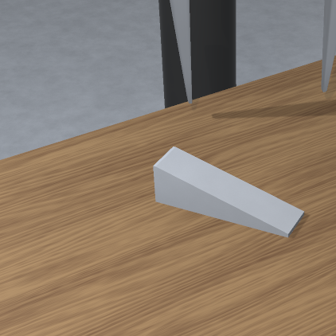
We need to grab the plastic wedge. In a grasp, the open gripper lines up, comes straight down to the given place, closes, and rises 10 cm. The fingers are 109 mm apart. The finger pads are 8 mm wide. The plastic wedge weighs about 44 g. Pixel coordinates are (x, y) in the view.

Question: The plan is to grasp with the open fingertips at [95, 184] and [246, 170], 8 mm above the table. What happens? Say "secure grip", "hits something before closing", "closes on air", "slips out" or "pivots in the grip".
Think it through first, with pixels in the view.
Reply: Way in: clear.
The fingers overlap it by 22 mm from their tips.
They meet a corner or a slope.
That's too steep for friction to hold.
Answer: slips out
